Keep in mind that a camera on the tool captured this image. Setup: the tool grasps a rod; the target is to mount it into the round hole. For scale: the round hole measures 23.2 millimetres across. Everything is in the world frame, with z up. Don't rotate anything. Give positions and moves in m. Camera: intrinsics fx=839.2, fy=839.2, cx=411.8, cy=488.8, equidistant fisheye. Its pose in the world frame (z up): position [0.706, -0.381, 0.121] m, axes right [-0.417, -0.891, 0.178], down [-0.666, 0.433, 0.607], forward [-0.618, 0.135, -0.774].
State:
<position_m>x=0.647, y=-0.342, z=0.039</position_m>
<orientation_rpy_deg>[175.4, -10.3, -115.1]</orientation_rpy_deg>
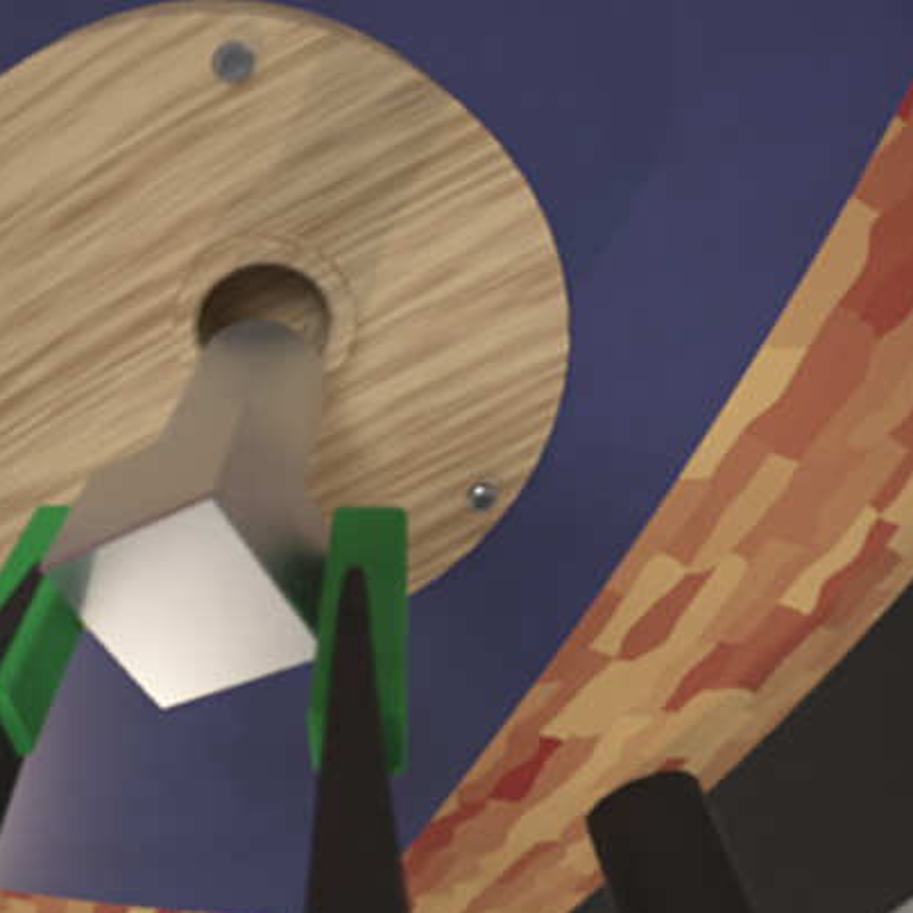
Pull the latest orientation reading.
[175.4, -10.3, -115.1]
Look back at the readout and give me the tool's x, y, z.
x=0.647, y=-0.342, z=0.039
